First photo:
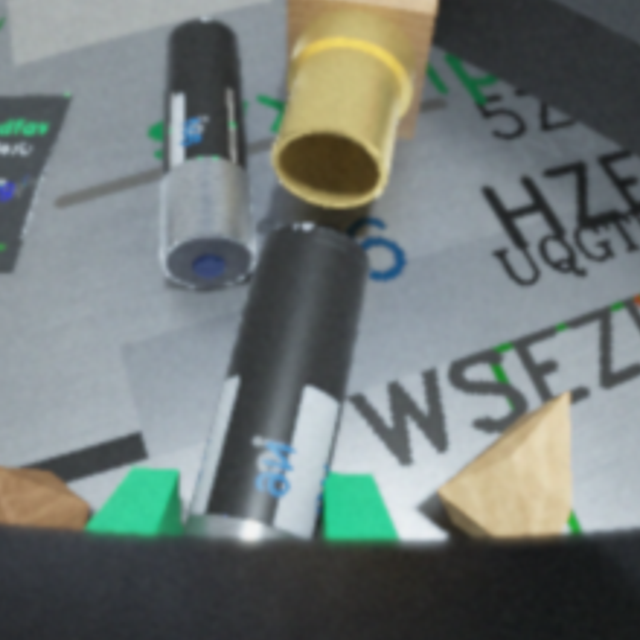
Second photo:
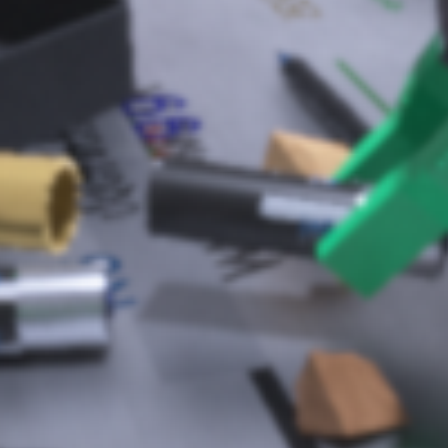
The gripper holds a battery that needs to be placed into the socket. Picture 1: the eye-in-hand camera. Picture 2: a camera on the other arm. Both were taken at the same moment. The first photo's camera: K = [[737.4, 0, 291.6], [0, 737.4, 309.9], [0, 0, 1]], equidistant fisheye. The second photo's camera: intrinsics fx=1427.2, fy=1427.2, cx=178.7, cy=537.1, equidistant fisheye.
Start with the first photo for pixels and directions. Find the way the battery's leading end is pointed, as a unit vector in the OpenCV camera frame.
[0.21, -0.86, 0.46]
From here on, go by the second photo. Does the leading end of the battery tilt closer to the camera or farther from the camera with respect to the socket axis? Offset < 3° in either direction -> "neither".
neither
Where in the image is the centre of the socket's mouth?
(63,206)
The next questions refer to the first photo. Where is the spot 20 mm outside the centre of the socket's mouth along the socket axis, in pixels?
(307,256)
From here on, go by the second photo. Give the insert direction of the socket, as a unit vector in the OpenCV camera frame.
[-0.96, -0.15, 0.25]
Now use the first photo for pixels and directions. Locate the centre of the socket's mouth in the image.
(328,169)
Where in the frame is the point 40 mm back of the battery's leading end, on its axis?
(260,492)
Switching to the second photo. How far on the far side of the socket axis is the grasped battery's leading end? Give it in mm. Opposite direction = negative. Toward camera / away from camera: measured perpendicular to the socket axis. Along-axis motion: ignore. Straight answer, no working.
0
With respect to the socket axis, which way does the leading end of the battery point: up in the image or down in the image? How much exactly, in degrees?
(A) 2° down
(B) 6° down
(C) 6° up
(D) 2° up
D
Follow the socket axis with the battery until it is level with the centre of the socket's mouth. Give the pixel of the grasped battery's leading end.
(64,188)
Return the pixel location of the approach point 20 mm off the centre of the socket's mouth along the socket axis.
(146,213)
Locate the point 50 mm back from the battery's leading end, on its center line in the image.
(378,228)
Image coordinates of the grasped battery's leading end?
(156,196)
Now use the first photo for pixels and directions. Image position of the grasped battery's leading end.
(316,255)
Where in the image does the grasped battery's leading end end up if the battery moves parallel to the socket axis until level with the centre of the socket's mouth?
(339,158)
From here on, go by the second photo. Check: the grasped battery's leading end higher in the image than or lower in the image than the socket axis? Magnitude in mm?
Higher, 4 mm
